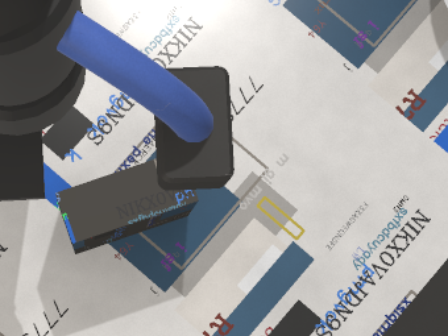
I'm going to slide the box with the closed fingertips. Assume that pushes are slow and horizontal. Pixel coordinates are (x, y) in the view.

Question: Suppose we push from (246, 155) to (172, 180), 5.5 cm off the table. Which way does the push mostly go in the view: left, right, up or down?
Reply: left

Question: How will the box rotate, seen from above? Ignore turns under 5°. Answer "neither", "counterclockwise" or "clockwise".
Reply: neither
